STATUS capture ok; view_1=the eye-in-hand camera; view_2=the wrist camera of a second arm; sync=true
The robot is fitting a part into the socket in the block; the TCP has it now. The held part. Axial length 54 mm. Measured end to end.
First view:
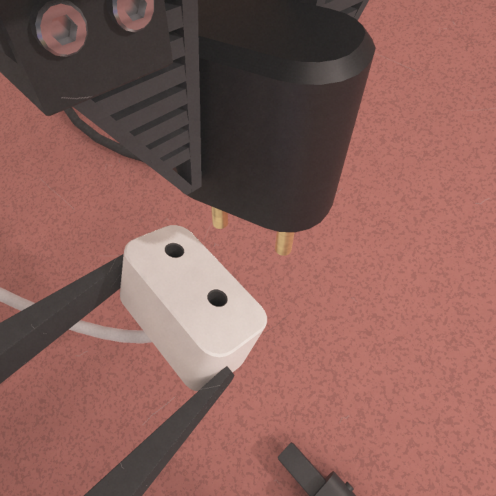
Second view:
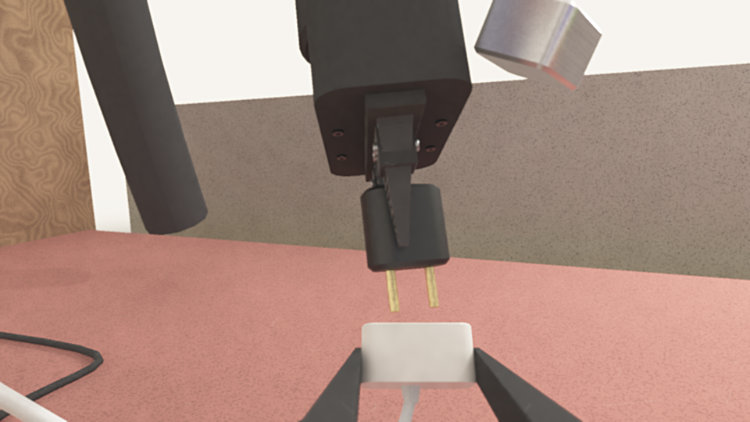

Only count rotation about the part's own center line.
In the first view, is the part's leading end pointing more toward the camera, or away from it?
away
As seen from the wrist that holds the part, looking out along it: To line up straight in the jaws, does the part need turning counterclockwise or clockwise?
clockwise
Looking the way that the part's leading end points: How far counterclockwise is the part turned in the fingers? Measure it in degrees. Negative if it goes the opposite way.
19
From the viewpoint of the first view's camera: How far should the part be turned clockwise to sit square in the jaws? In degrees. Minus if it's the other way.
19
